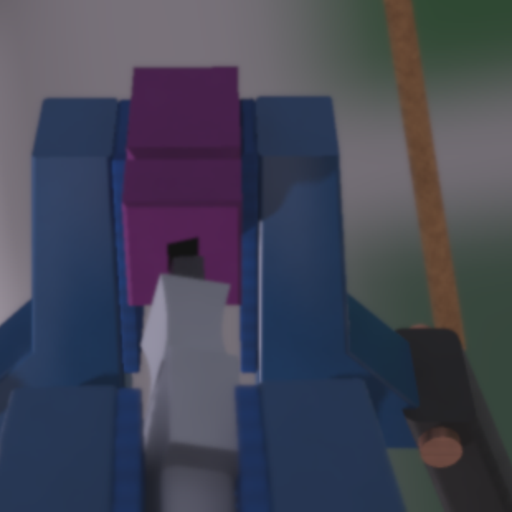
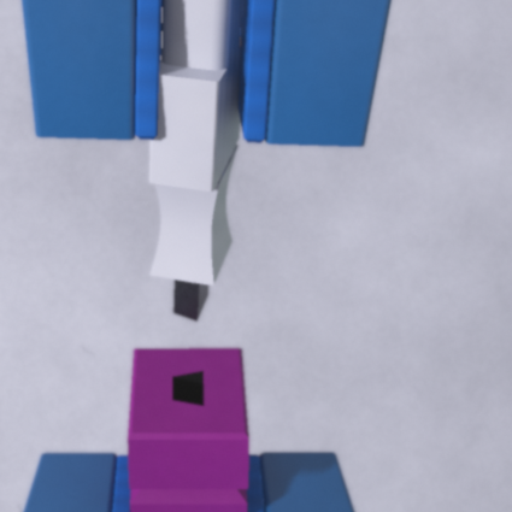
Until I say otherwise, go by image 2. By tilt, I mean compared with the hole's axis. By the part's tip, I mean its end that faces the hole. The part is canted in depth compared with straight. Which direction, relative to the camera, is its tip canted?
Toward the camera

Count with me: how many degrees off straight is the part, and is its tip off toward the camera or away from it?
2 degrees, toward the camera.

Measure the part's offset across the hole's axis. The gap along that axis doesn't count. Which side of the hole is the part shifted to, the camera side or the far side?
The far side, 4.1 mm.

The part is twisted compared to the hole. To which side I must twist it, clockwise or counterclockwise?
Counterclockwise

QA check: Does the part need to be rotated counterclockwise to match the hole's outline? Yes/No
Yes

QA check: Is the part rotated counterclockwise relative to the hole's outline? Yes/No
No

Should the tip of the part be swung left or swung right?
It should be swung right.
